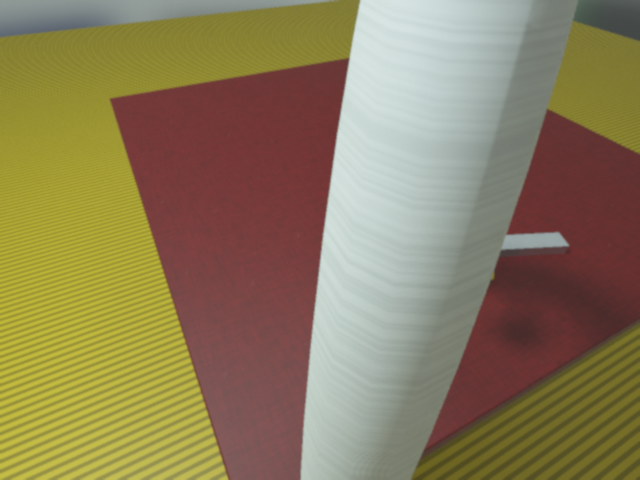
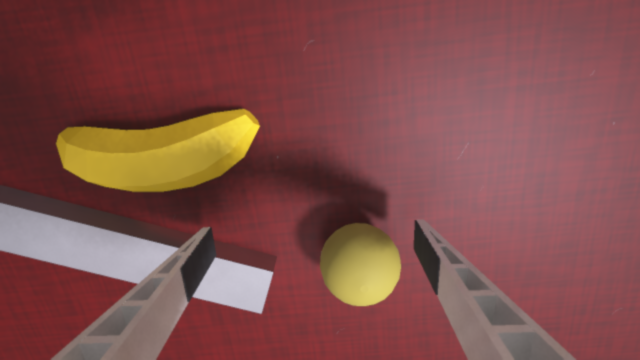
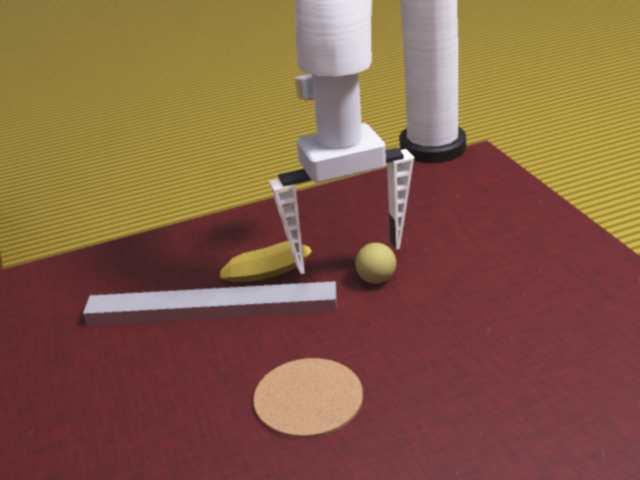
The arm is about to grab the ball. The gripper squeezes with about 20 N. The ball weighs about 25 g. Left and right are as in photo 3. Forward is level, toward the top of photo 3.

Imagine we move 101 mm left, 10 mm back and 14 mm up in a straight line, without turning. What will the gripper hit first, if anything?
The ball
